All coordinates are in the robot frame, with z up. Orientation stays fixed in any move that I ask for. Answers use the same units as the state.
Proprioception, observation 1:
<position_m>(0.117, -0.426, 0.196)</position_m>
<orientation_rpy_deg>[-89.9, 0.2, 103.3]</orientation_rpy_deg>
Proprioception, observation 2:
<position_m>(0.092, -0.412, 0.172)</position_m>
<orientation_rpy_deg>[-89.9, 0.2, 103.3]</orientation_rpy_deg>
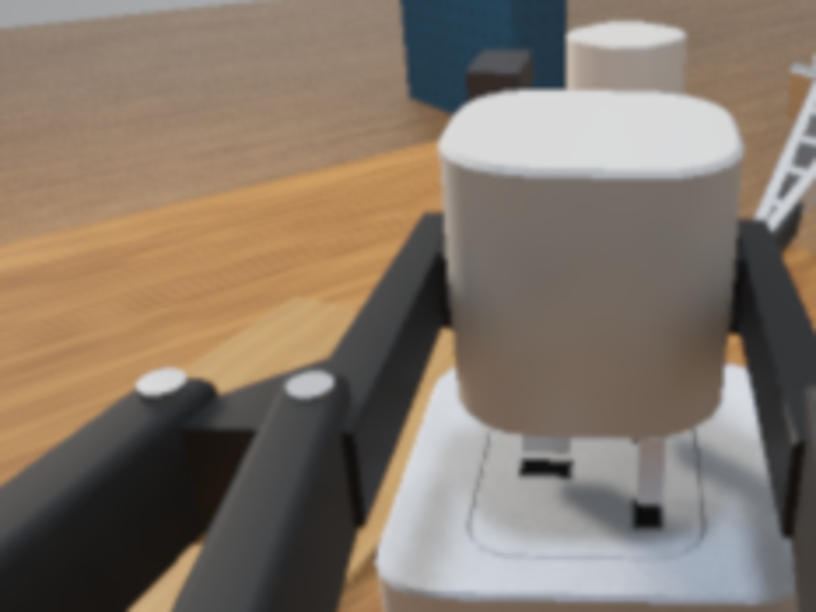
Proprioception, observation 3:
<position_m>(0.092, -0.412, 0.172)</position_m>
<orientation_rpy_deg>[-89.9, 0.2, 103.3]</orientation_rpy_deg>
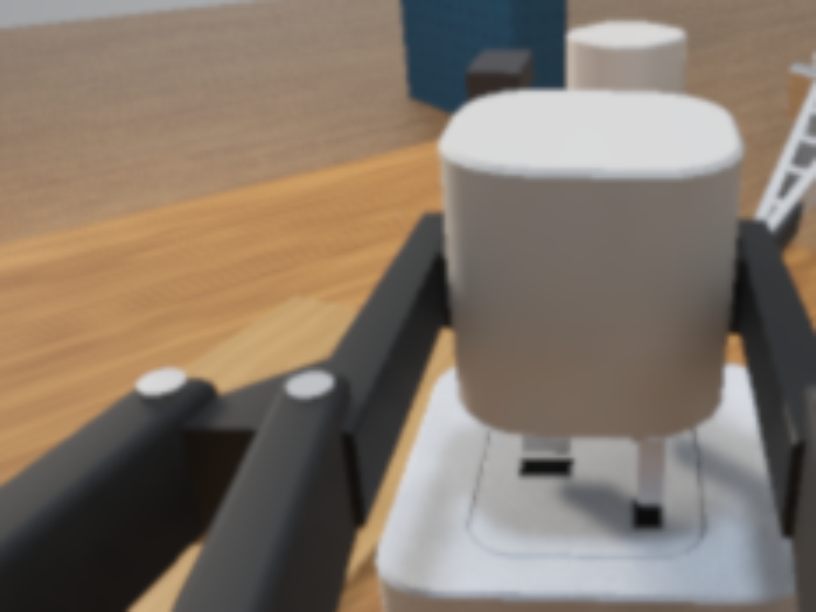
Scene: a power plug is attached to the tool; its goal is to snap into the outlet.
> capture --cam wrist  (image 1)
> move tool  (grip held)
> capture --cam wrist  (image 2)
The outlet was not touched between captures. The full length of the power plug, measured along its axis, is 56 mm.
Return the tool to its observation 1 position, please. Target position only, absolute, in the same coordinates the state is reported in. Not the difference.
(0.117, -0.426, 0.196)

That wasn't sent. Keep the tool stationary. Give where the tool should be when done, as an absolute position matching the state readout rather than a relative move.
(0.092, -0.412, 0.172)
